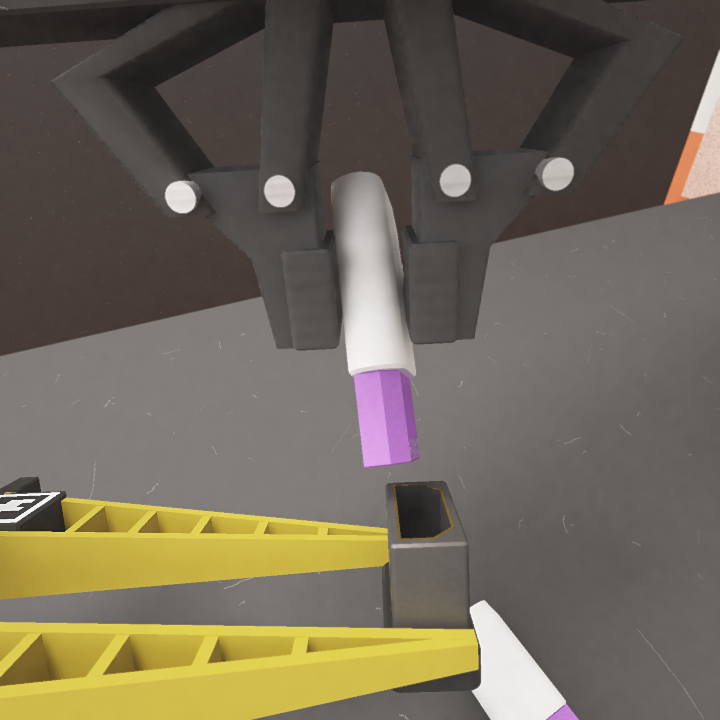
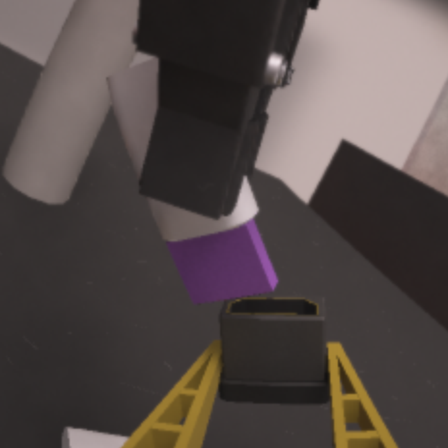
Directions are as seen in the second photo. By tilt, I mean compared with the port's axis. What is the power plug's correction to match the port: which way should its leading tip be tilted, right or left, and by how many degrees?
Left, 19 degrees
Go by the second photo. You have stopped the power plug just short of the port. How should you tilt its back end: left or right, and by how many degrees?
Right, 19°
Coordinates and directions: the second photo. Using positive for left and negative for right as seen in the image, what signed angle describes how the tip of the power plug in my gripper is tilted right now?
-19°
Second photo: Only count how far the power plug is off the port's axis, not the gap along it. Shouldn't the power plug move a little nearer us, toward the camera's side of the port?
No
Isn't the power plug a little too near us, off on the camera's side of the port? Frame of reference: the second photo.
Yes
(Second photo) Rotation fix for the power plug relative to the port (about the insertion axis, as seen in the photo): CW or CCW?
CCW
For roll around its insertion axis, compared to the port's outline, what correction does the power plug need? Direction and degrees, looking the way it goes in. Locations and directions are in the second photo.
Counterclockwise 10°
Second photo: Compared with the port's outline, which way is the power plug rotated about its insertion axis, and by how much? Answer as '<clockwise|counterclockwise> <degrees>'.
clockwise 10
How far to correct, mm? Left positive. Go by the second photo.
-8.0 mm
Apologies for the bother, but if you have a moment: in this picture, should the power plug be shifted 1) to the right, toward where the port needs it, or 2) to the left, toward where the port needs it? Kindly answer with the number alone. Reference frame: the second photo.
1
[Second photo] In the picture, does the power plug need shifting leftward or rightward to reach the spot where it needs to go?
It needs shifting rightward.
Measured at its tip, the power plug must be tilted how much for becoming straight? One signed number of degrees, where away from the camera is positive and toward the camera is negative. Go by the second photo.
-2°
